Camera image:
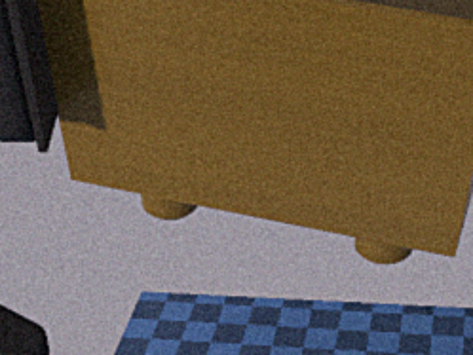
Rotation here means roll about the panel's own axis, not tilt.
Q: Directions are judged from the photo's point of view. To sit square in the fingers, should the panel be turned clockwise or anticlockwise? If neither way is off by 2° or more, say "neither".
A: anticlockwise
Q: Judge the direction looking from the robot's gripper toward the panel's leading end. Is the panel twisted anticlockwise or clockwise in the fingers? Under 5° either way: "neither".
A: clockwise
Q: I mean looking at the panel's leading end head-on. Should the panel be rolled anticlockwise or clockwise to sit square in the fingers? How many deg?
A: 16° clockwise
